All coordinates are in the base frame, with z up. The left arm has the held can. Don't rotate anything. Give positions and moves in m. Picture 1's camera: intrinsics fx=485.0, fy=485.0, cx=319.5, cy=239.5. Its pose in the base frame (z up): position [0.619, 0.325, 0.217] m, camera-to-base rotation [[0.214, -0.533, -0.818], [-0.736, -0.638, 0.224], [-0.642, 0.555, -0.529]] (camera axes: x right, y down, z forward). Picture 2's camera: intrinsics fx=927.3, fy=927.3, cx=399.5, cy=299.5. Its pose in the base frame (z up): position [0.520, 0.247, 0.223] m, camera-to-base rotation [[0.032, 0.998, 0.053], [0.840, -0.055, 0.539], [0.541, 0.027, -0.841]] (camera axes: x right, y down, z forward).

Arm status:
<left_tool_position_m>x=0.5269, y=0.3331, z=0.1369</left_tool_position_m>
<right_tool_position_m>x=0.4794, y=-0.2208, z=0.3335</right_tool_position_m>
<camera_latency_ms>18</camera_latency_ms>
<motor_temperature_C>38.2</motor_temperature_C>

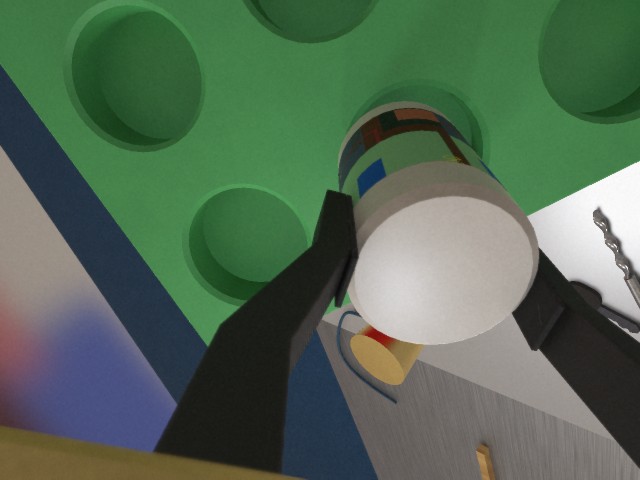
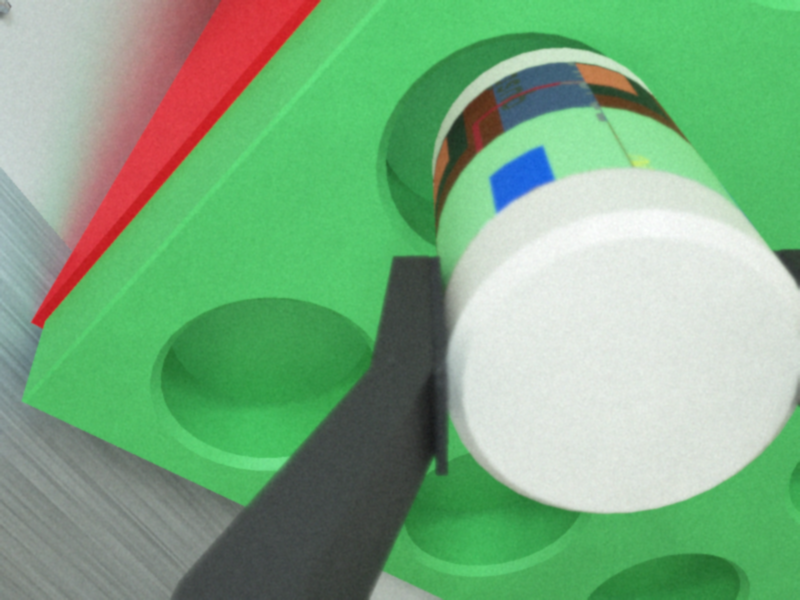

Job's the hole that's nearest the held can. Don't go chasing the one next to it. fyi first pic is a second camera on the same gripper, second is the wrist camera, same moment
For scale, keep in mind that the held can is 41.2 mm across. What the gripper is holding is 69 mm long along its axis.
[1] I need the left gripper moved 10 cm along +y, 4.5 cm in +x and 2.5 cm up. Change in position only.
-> x=0.0450, y=0.1000, z=0.0250
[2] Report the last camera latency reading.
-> 18 ms
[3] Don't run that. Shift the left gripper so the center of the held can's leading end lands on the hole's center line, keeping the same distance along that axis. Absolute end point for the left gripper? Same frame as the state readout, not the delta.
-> x=0.5295, y=0.3293, z=0.1330
